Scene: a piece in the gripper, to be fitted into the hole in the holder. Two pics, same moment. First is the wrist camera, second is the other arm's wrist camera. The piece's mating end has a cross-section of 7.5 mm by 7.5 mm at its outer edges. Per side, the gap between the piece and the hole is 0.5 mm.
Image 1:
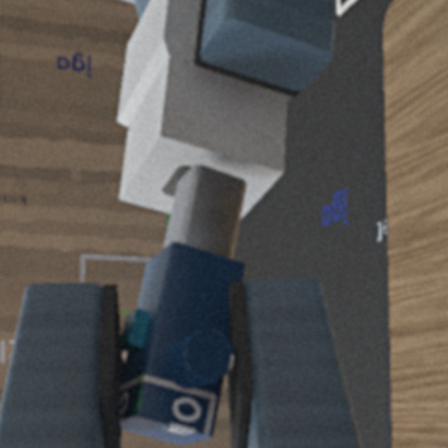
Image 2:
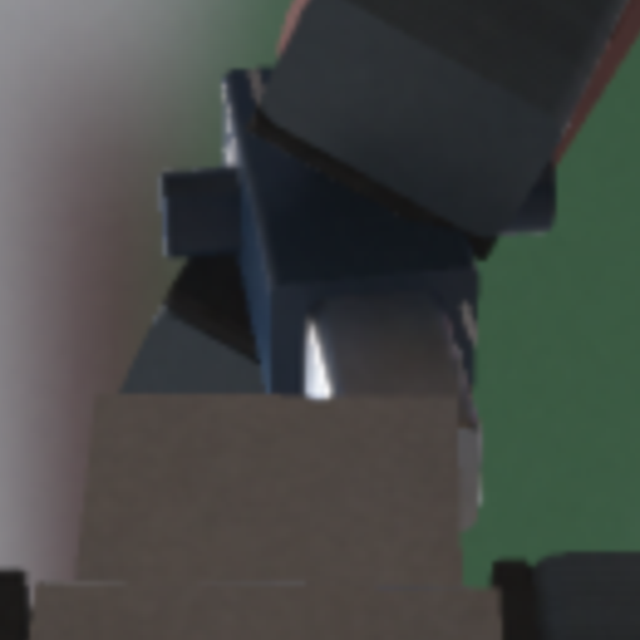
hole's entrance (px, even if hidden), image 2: (277, 521)
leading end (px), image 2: (410, 486)
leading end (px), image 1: (212, 181)
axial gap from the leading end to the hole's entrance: 3.1 mm
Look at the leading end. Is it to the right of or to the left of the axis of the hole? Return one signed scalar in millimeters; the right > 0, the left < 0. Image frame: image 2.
6.7
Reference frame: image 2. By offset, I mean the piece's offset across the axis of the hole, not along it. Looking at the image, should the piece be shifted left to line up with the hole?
Yes
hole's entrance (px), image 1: (198, 186)
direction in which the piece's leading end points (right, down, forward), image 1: [0.20, -0.94, 0.28]
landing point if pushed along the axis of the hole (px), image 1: (214, 161)
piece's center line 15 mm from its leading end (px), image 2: (364, 311)
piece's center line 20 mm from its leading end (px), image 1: (181, 328)
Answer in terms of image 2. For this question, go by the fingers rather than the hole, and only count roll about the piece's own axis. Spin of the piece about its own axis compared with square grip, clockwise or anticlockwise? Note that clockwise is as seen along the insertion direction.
clockwise
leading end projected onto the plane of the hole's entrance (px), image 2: (410, 529)
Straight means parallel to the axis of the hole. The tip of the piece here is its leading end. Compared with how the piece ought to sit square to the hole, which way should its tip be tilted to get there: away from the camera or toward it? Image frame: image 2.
Away from the camera
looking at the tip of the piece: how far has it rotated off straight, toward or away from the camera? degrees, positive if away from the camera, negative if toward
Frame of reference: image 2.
-4°
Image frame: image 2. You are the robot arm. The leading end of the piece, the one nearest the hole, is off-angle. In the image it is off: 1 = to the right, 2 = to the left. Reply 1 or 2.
1
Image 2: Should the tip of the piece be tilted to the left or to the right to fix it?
The tip should be tilted to the left.
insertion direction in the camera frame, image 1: [0.09, -0.91, 0.41]
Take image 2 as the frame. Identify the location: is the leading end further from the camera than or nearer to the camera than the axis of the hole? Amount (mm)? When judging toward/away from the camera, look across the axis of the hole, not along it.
0.4 mm further
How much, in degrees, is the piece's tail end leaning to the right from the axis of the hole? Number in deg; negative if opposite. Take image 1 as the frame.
-6
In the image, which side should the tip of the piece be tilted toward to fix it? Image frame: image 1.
Left
